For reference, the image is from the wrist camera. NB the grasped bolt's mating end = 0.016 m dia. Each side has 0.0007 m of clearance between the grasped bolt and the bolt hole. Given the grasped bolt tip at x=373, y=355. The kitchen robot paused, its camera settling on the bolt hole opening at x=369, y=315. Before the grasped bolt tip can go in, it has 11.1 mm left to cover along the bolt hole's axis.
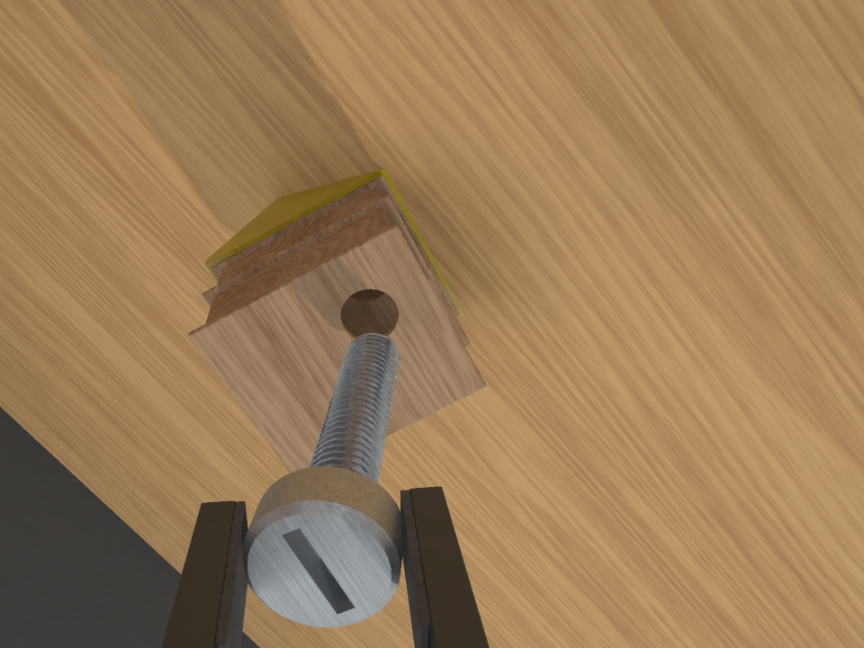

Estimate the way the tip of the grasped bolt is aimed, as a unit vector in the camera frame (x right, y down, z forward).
[0.05, -0.40, 0.92]
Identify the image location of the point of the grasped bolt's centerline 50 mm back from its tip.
x=349, y=451
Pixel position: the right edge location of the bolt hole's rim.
x=398, y=312
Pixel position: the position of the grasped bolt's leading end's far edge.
x=376, y=377
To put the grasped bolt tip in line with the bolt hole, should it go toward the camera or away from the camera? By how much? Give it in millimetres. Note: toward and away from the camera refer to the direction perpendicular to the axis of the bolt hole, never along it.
Toward, 8 mm
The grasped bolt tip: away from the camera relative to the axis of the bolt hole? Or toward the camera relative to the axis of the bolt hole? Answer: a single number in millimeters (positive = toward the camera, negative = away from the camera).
-8
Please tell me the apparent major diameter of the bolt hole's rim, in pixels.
58 px
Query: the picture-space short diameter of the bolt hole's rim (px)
52 px
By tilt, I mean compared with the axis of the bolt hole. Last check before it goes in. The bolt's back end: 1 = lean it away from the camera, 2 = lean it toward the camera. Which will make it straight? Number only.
1
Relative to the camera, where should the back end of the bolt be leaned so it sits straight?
Away from the camera
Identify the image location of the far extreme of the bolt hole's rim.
x=373, y=341
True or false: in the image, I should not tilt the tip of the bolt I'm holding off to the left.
False
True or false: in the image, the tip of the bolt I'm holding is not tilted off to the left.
True
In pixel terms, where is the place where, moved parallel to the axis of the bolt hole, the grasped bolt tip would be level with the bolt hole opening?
x=371, y=338
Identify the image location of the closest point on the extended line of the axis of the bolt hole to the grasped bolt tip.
x=371, y=331
